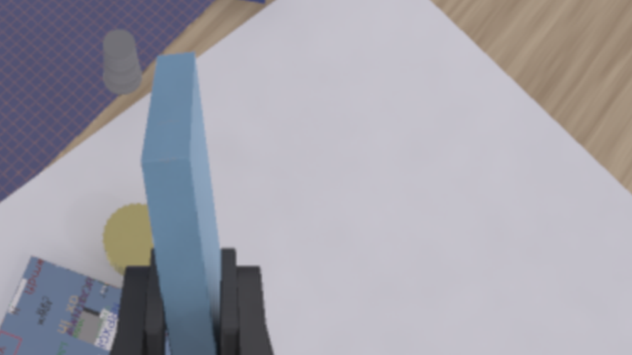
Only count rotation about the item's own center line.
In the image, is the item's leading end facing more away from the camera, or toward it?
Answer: Away
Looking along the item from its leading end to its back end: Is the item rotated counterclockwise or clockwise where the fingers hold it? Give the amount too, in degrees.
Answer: 7° clockwise
